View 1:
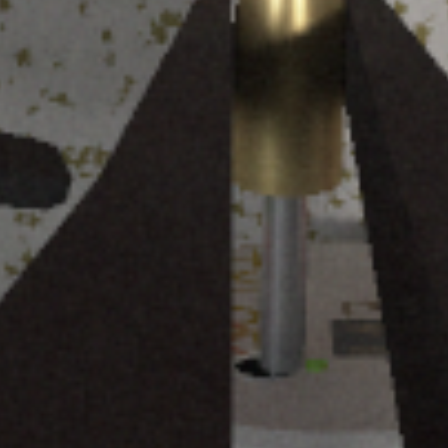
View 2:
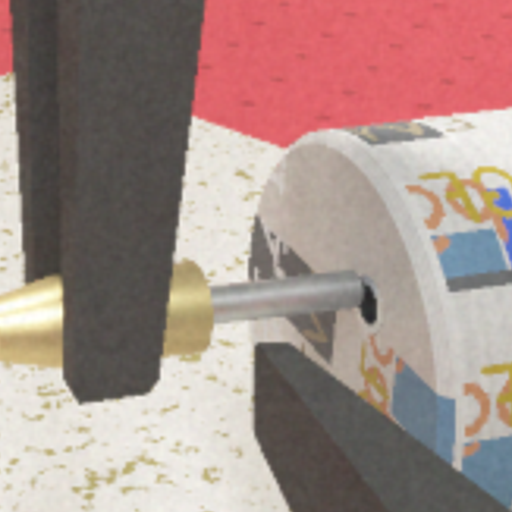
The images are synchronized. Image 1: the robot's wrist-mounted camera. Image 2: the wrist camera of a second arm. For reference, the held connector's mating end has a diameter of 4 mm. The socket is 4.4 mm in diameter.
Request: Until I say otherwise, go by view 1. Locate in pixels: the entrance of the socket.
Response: (260, 367)

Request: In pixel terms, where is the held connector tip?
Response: (281, 369)

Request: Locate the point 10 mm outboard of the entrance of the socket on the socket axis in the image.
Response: (260, 262)

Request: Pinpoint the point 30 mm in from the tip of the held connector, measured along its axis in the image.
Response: (290, 42)

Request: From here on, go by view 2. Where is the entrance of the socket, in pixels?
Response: (368, 304)

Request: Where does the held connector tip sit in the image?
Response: (359, 288)

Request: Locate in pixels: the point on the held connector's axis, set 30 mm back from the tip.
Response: (83, 319)

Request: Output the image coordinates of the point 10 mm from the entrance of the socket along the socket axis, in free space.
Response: (278, 317)

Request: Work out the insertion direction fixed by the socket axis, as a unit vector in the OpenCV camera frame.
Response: [0.96, -0.12, 0.24]

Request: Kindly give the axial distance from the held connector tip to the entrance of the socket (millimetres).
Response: 0.2 mm

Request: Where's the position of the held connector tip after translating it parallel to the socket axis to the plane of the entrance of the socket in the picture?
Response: (360, 288)

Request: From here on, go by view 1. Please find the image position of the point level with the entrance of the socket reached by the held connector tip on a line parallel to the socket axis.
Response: (281, 371)

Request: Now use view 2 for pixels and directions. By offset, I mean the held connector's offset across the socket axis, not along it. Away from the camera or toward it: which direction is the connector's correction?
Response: Toward the camera.

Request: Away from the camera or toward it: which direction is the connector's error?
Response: Away from the camera.

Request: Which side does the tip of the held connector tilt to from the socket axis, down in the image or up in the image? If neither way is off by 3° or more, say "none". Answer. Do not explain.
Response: none

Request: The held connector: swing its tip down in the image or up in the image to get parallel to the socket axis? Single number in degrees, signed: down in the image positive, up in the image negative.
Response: -1

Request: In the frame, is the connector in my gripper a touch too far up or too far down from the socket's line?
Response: up

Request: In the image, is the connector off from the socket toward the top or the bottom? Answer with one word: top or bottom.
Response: top
